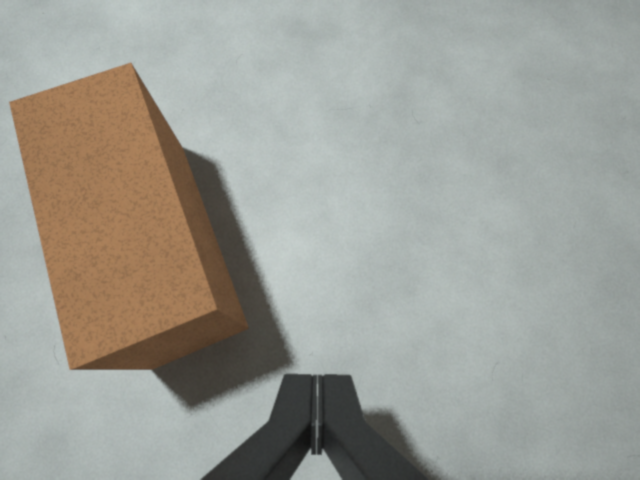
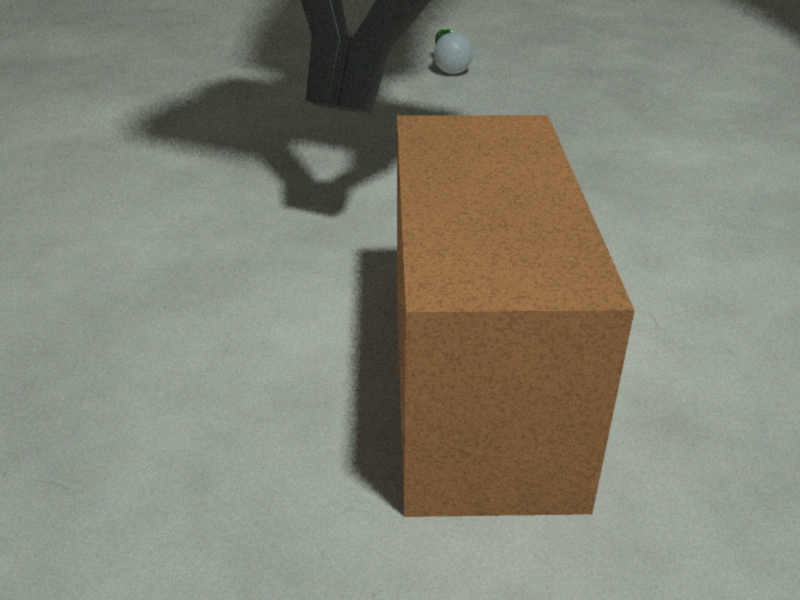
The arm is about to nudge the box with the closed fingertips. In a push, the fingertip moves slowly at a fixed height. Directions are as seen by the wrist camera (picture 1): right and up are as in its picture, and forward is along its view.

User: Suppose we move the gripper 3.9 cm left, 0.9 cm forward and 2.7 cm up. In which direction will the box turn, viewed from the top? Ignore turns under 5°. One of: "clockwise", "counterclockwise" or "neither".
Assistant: neither

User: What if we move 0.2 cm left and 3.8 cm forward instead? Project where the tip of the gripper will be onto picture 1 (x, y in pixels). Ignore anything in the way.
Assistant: (314, 352)

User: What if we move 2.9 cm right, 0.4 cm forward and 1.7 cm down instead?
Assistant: (409, 438)

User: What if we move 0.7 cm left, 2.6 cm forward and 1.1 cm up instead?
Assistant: (299, 332)

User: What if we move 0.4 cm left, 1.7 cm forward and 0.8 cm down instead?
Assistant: (306, 392)

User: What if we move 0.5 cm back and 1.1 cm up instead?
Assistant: (317, 355)

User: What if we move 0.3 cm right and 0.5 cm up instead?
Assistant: (327, 371)

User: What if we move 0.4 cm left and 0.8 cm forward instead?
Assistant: (304, 378)
